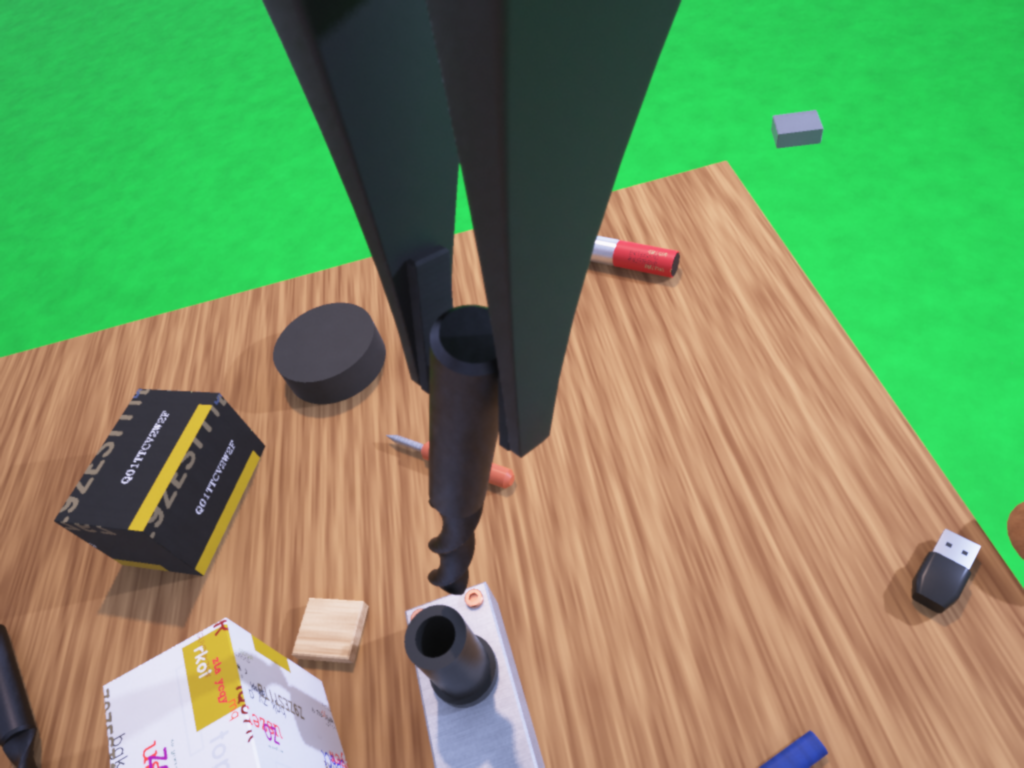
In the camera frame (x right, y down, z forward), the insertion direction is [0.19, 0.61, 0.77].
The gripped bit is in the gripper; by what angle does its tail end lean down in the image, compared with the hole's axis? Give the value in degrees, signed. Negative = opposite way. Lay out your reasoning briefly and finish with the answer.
Leading end at (447, 582)
50 mm back along its center line: (453, 526)
If it were straight, that would be at (393, 502)
The difference has a component of 23.7 px down in the image
At about 3.8 px/mm, that's 23.7 / 3.8 = 6.2 mm
Its tail end leans asin(6.2 / 50) = 7° that way, so its leading end points up in the image
Answer: 7

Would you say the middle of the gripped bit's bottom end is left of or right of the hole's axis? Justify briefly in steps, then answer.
Leading end at (447, 582), hole at (435, 636)
Gap along the axis ≈ 10.9 mm
Pushed straight in, it lands at (456, 595)
Its miss has a component of 19.3 px right
Scale that way ≈ 3.17 px/mm
Offset = 19.3 / 3.17 = 6.1 mm
Answer: right

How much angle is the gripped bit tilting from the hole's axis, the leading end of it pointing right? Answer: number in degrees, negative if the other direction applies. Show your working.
Leading end at (447, 582)
50 mm back along its center line: (453, 526)
If it were straight, that would be at (393, 502)
The difference has a component of 59.1 px right
At about 4.05 px/mm, that's 59.1 / 4.05 = 14.6 mm
Its tail end leans asin(14.6 / 50) = 17° that way, so its leading end points left
Answer: -17

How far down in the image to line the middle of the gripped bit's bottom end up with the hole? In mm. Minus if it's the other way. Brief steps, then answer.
Leading end at (447, 582), hole at (435, 636)
Gap along the axis ≈ 10.9 mm
Pushed straight in, it lands at (456, 595)
Its miss has a component of 39.5 px up in the image
Scale that way ≈ 3.26 px/mm
Offset = 39.5 / 3.26 = 12.1 mm
Answer: 12.1
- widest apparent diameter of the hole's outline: 44 px
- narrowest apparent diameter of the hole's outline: 38 px
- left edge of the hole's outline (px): (415, 637)
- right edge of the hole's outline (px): (455, 635)
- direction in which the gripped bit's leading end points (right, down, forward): [-0.11, 0.51, 0.85]
